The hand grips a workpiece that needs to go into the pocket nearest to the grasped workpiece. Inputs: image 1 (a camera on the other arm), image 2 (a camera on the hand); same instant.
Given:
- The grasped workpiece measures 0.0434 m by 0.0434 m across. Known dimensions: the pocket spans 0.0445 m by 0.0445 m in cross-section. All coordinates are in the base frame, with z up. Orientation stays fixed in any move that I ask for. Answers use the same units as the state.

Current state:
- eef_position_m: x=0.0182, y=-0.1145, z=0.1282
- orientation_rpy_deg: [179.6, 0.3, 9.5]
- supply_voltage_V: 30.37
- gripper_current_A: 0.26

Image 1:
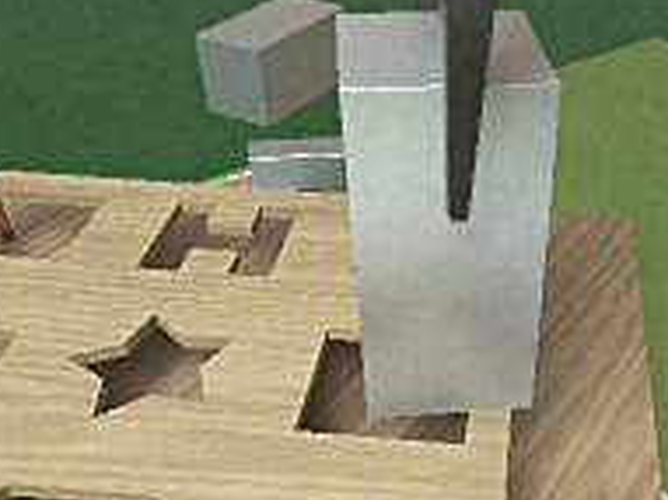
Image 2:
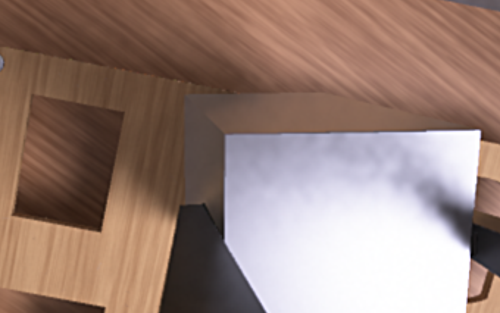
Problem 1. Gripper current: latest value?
0.26 A
